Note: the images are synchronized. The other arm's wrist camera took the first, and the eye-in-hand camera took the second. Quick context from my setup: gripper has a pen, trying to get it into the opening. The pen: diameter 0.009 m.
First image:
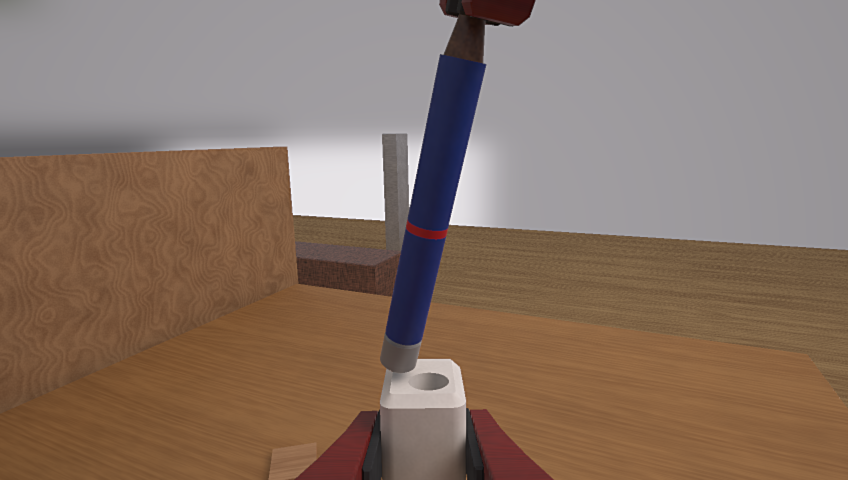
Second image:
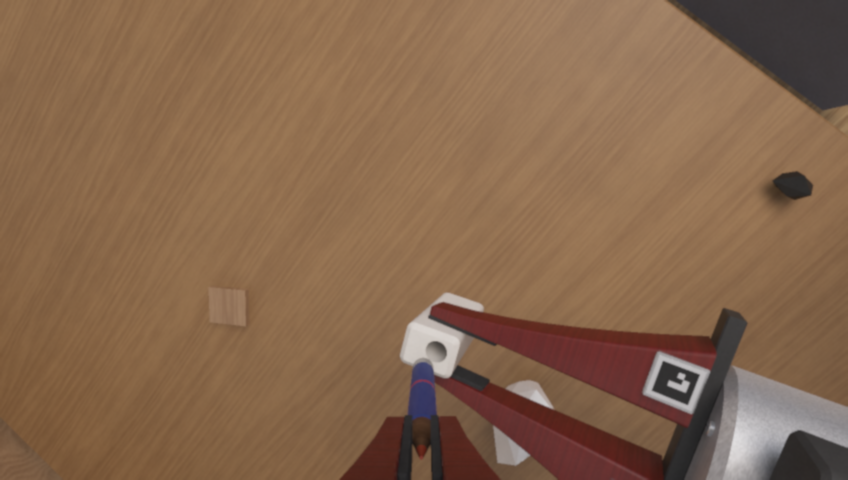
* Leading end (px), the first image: (397, 363)
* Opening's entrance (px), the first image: (428, 381)
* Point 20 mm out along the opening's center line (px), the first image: (427, 299)
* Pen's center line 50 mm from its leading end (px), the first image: (440, 166)
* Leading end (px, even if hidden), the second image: (423, 367)
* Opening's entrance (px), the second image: (436, 351)
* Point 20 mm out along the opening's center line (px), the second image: (422, 369)
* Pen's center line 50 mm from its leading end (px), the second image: (422, 405)
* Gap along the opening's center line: 3 mm
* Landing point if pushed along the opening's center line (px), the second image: (425, 365)
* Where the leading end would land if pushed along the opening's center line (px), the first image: (397, 376)
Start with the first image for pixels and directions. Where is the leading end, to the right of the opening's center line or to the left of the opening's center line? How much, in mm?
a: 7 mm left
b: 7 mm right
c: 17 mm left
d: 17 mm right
a
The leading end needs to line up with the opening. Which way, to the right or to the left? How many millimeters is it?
Right, 7 mm
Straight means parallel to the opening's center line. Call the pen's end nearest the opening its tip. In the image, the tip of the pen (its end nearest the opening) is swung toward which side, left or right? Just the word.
left
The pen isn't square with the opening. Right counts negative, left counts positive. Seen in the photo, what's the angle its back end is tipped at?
-12°
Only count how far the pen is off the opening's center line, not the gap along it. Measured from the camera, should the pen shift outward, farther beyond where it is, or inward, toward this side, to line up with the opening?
Inward
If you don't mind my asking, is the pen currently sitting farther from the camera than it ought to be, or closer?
farther
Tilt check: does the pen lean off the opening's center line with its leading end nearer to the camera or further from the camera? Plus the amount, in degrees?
Further, 15 deg
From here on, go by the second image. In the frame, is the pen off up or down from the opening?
down
